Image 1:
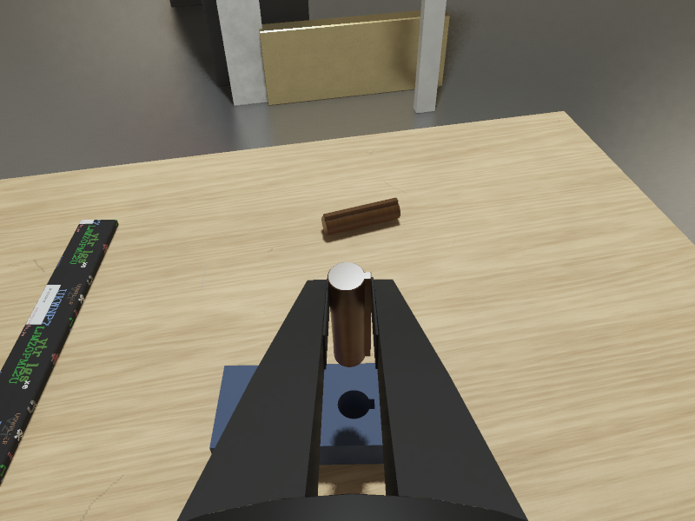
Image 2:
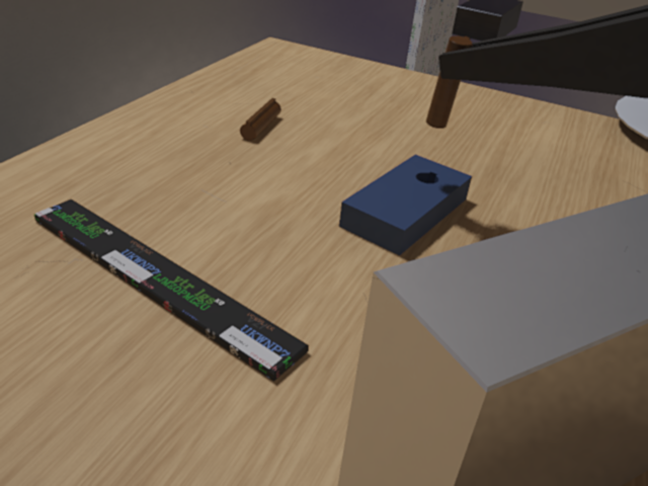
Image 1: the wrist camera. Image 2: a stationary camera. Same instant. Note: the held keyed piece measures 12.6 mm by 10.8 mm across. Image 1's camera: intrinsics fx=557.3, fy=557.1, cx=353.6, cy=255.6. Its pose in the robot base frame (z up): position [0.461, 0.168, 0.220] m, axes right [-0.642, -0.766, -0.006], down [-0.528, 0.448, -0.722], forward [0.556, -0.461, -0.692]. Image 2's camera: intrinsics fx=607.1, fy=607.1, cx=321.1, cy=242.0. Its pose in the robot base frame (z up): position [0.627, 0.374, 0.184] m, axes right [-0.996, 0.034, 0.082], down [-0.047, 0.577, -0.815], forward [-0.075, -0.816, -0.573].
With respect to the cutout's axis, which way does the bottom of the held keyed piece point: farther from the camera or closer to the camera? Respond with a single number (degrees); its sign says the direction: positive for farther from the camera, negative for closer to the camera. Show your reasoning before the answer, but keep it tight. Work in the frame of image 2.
If it were straight, the held keyed piece would be seen about 67° from end-on
It's seen about 65° from end-on
Its upper end leans 67 - 65 = 2° closer to the camera, so its bottom points farther from the camera
=> 2

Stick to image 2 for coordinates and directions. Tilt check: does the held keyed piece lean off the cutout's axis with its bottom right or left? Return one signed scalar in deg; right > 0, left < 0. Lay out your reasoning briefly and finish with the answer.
Bottom at [436, 123]
30 mm back along its center line: [453, 66]
If it were straight, that would be at [448, 64]
The difference has a component of 5.3 px right
At about 2.16 px/mm, that's 5.3 / 2.16 = 2.5 mm
Its upper end leans asin(2.5 / 30) = 5° that way, so its bottom points left
=> -5

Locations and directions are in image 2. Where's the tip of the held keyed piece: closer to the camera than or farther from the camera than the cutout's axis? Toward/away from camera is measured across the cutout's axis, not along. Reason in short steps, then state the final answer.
Image 2: bottom at [436, 123], cutout at [427, 178]
Image 1: bottom at [349, 353], cutout at [353, 404]
Let g be the gap along the axis, d the offset away from image 2's camera, and s the offset to the right in image 2
s ≈ -1.2 mm
In image 2 it looks 27.2 mm out along the axis: 0.89 g + 0.46 d = 27.2
In image 1 it looks -1.3 mm across the axis (right is positive): 0.91 d + 0.41 s = -1.3
Solving: g = 31.0 mm, d = -0.9 mm
=> closer
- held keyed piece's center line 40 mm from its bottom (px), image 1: [346, 281]
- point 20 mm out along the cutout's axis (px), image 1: [353, 374]
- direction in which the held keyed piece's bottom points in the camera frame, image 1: [0.02, 0.65, 0.76]
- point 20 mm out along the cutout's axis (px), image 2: [434, 143]
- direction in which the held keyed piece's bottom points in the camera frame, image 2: [-0.15, 0.77, 0.62]
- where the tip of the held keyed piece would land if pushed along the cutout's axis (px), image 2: [424, 178]
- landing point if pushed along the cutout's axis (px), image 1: [350, 402]

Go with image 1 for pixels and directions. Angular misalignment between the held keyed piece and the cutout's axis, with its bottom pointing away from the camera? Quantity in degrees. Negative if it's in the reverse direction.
5
